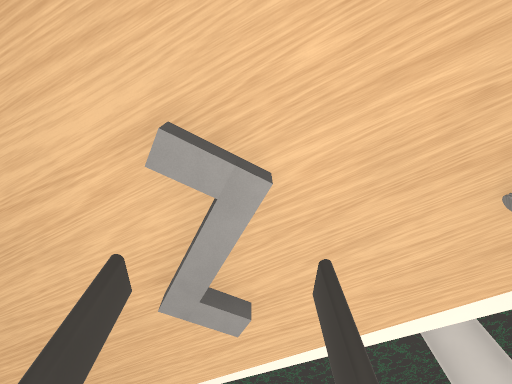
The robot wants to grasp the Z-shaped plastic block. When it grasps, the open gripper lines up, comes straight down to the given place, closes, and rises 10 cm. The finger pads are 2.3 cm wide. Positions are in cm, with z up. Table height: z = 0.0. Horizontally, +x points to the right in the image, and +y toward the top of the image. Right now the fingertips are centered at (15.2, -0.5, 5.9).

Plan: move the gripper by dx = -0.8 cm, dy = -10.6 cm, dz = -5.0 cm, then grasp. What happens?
It slips out as the fingers close.
